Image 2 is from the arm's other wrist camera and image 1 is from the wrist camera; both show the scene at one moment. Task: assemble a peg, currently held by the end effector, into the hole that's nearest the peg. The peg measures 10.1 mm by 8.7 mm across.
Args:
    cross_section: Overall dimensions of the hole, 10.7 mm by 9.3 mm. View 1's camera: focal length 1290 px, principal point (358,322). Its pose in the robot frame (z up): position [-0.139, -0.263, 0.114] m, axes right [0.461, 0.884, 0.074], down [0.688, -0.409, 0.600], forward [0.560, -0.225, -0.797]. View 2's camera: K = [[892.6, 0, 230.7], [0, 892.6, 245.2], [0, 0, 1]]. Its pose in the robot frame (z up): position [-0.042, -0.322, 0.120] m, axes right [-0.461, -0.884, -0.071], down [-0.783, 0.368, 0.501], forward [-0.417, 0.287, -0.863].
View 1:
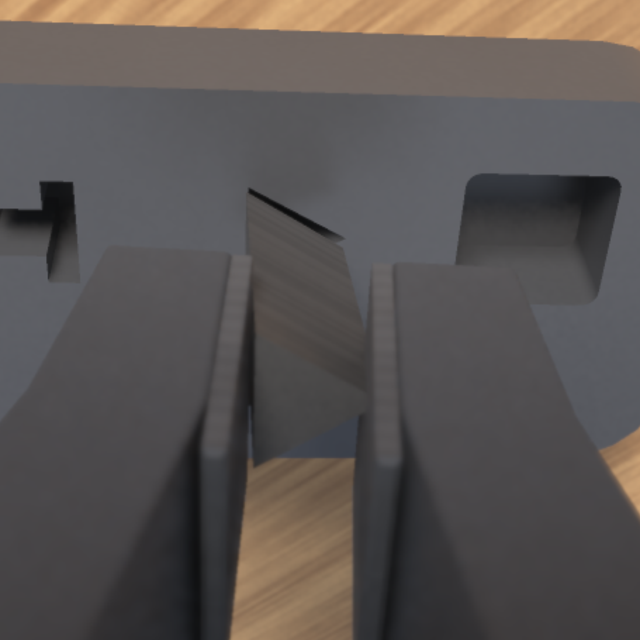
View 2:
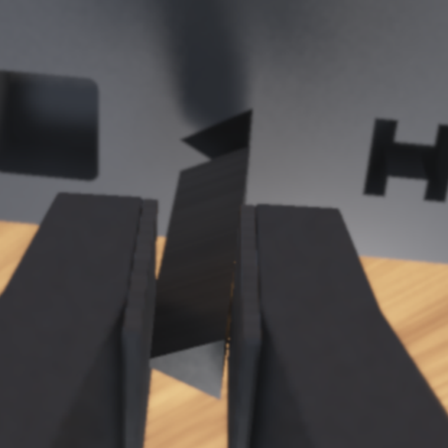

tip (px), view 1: (278,246)
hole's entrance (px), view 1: (280,237)
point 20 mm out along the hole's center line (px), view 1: (286,372)
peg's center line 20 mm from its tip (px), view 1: (289,336)
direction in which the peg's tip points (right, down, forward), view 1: [-0.10, -0.39, 0.92]
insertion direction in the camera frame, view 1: [-0.07, -0.60, 0.80]
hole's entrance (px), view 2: (226,144)
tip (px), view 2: (225,175)
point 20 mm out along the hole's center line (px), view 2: (212,216)
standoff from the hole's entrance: 4.9 mm
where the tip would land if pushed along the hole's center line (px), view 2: (228,159)
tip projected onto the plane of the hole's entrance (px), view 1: (276,217)

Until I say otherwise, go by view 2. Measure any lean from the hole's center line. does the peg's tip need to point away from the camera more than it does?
yes

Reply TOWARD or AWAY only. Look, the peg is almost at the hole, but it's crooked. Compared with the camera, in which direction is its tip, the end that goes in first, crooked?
TOWARD

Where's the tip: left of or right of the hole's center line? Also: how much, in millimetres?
0.6 mm right

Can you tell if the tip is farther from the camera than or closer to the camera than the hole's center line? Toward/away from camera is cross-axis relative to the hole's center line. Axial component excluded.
farther
